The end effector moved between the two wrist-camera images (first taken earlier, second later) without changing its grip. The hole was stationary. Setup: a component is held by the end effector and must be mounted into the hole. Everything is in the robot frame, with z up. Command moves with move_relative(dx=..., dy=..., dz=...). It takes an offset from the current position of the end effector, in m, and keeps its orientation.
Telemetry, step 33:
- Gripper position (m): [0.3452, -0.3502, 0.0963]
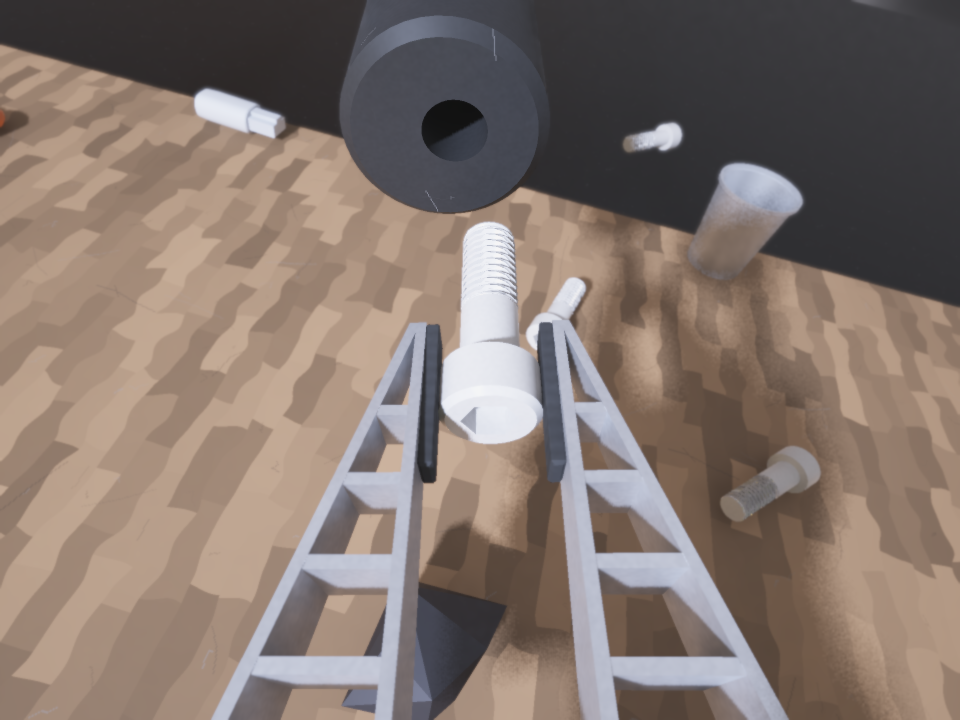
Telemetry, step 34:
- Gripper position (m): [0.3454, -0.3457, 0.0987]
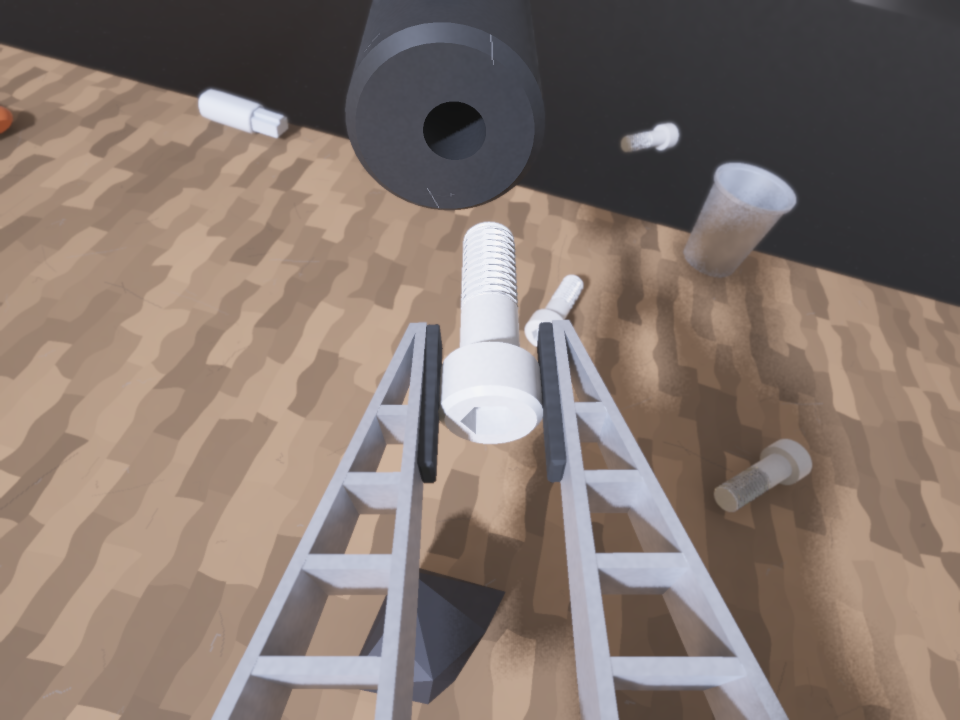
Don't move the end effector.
move_relative(dx=0.0000, dy=0.0000, dz=0.0000)
